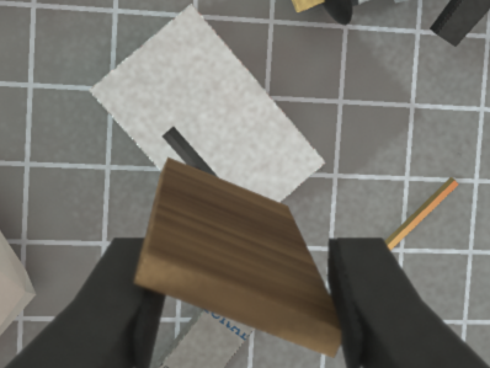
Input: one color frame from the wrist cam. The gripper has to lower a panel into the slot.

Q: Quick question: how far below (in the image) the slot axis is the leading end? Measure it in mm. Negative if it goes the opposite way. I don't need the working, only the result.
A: -4.4
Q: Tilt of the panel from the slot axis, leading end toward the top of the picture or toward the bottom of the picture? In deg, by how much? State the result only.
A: Up, 3 degrees
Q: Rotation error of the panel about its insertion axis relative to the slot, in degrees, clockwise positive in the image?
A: -26
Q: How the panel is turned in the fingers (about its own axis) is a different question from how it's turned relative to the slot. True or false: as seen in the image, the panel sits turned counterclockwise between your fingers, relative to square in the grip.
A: False
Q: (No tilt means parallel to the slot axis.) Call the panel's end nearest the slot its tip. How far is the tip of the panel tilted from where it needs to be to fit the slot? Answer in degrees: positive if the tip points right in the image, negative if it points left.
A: +2°
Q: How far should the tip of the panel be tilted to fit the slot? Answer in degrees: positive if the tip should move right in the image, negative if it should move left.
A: -2°
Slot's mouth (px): (200, 168)
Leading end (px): (224, 190)
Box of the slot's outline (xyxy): [161, 125, 238, 210]
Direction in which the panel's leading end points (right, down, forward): [-0.09, -0.12, 0.99]
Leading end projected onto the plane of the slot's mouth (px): (213, 155)
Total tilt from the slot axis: 4 degrees
